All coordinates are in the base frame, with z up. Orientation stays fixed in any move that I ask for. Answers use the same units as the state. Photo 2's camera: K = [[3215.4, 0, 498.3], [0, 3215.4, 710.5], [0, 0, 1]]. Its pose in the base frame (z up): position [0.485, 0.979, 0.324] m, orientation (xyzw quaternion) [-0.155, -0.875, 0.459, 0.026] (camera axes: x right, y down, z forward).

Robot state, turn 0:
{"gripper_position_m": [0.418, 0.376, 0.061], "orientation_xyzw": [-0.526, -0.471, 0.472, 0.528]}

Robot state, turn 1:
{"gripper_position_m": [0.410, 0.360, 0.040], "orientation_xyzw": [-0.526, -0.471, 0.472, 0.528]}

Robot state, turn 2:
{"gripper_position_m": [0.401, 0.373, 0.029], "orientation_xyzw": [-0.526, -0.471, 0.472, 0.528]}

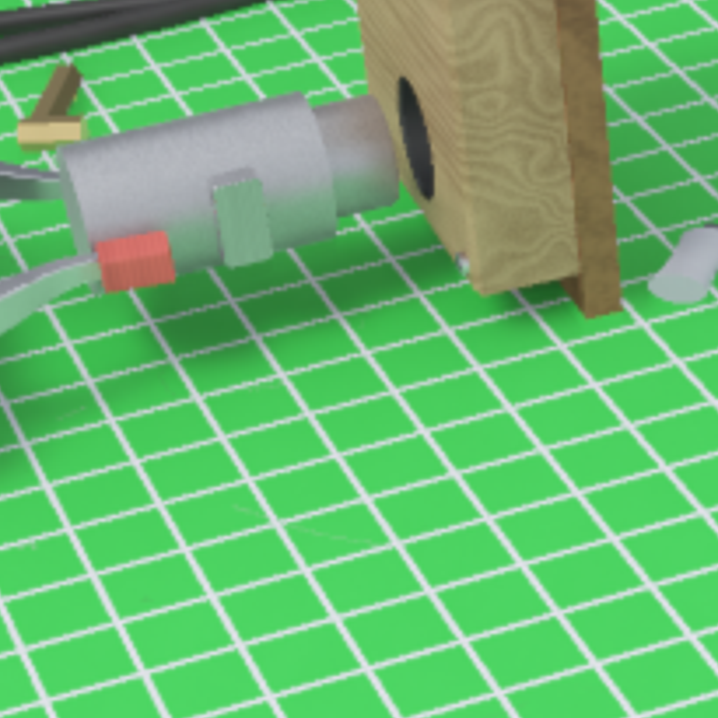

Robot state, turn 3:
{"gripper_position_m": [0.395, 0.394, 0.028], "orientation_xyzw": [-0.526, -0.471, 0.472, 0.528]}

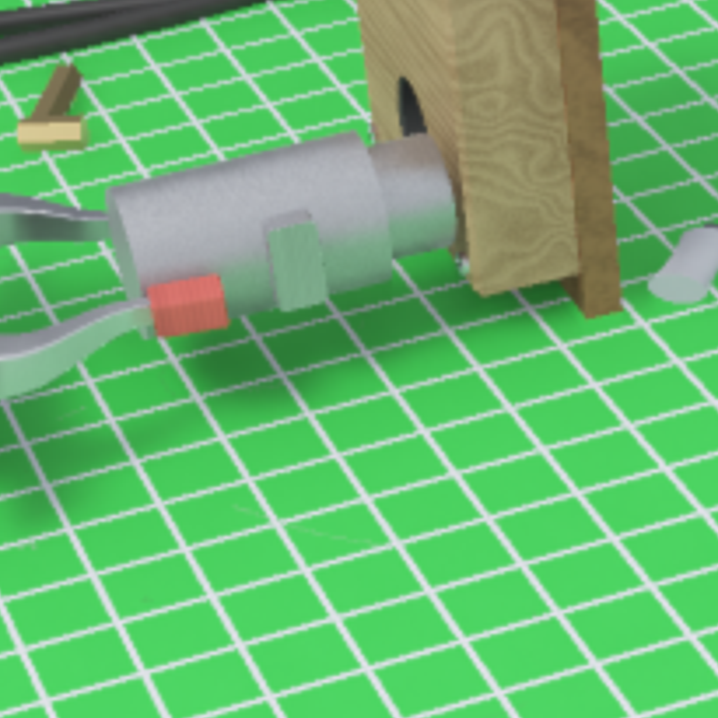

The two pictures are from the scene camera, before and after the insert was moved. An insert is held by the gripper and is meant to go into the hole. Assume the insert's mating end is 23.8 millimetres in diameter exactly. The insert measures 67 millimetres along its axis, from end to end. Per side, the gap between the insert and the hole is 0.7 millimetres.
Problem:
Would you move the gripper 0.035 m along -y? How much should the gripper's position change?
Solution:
[0.000, -0.035, 0.000]

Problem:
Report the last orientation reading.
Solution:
[-0.526, -0.471, 0.472, 0.528]

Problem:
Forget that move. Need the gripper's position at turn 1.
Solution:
[0.410, 0.360, 0.040]
